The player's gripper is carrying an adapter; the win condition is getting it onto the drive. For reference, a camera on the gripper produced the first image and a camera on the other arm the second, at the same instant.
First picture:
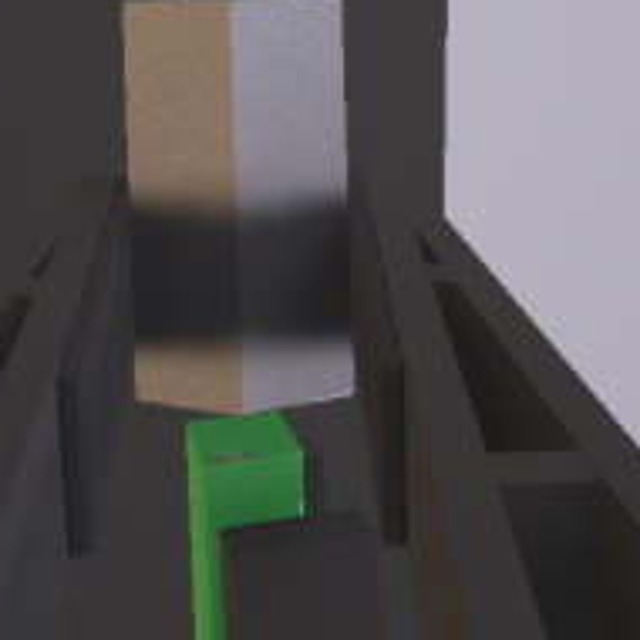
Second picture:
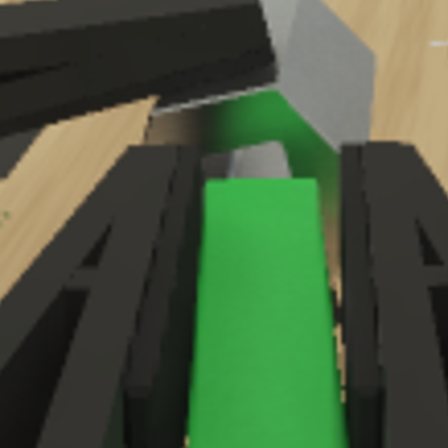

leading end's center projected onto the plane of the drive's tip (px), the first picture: (248, 444)
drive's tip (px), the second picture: (261, 232)
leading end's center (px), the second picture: (240, 203)
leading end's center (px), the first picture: (246, 379)
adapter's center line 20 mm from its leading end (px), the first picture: (239, 168)
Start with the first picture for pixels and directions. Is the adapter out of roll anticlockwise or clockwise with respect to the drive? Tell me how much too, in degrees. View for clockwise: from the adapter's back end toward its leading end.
clockwise, 13.3 deg
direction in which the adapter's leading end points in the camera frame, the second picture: [-0.08, 0.22, -0.97]
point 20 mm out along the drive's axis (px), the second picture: (260, 156)
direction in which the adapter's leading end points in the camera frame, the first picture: [0.03, 1.00, 0.01]
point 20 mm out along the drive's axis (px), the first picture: (234, 234)
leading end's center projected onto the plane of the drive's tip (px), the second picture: (240, 230)
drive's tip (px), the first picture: (242, 436)
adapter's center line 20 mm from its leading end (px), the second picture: (261, 128)
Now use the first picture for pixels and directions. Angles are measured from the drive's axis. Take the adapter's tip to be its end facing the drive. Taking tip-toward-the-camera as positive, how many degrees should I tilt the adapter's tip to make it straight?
-6.0 degrees
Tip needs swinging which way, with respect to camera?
Away from the camera.
